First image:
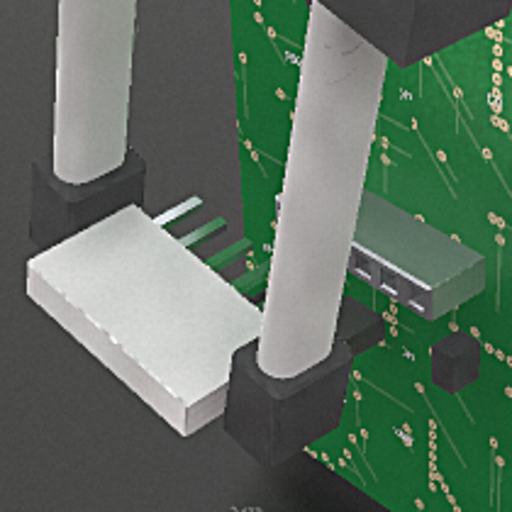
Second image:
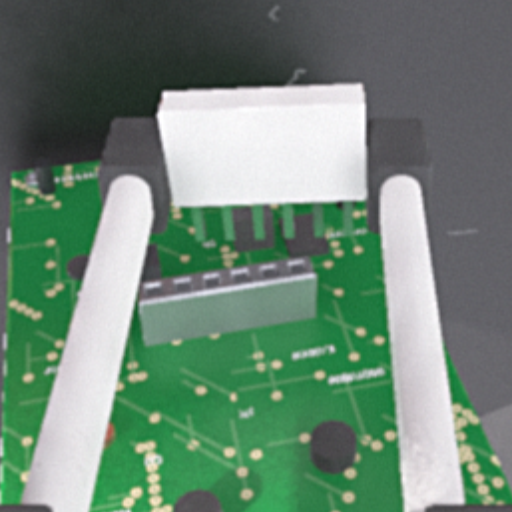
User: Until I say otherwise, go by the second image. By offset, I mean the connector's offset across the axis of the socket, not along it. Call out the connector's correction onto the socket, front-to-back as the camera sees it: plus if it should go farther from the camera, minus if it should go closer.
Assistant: -1.1 mm

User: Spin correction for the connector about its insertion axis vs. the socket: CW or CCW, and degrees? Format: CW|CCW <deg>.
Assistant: CCW 13

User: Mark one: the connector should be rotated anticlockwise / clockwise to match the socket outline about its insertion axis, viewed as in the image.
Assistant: anticlockwise

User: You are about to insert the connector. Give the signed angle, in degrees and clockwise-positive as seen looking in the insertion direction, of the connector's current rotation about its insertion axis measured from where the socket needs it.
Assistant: +13°

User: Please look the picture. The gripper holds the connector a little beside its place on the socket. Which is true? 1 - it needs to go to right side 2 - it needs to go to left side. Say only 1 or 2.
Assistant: 2

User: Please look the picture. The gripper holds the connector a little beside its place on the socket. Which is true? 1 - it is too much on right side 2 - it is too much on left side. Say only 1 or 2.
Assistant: 1

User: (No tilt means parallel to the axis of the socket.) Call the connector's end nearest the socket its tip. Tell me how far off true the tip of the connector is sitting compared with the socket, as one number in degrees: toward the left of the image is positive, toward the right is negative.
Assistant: -3°

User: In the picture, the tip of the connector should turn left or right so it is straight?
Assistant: left
